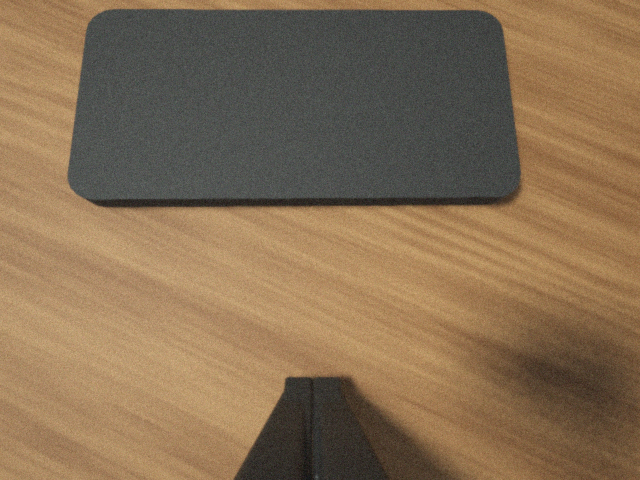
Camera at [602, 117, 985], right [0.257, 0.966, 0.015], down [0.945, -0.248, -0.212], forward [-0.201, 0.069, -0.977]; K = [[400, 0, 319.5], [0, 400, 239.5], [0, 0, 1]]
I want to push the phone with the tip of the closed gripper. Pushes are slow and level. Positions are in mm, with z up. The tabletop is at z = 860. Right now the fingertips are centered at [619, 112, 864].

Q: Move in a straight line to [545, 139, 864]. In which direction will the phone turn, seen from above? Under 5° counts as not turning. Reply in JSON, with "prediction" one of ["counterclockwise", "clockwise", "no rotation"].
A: {"prediction": "counterclockwise"}

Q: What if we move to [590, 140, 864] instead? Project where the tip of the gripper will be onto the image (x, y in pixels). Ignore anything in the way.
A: [375, 268]

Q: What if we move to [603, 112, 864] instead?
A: [299, 333]
